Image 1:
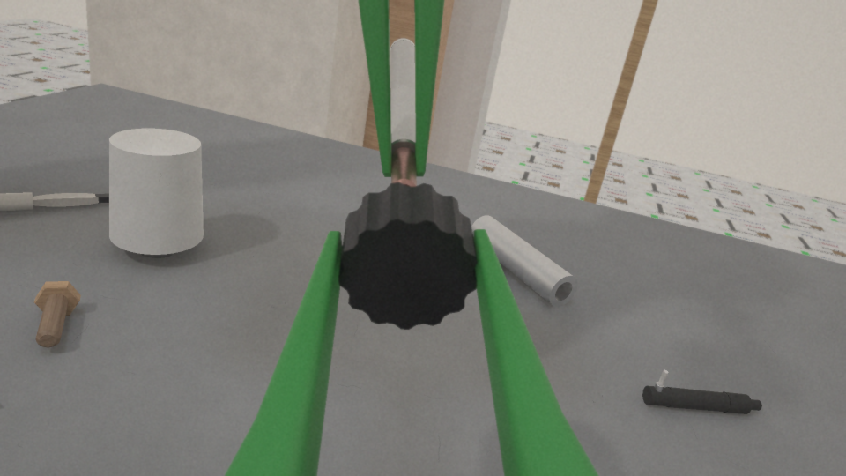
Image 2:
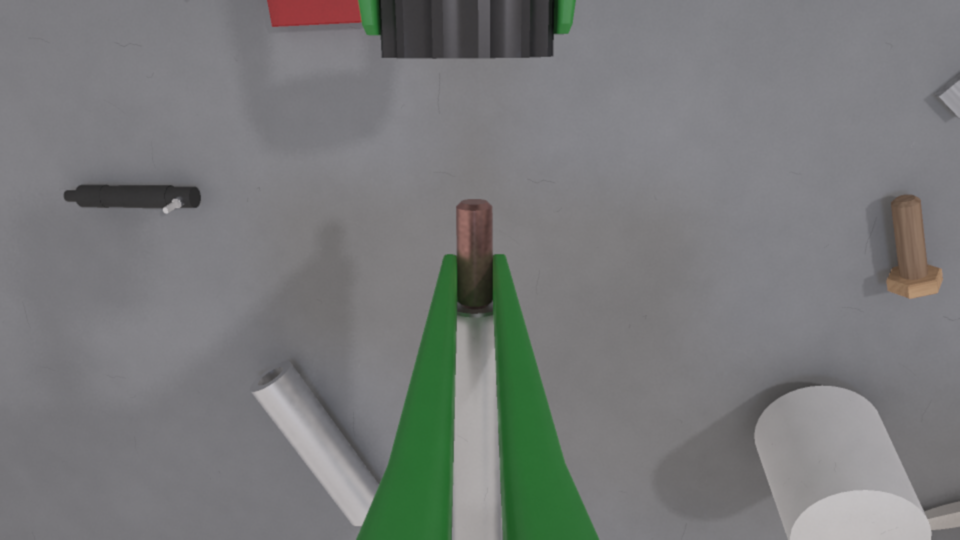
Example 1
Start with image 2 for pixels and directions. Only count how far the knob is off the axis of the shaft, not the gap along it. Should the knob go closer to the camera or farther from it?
Farther
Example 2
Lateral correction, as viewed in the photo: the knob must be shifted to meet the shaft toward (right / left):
Right
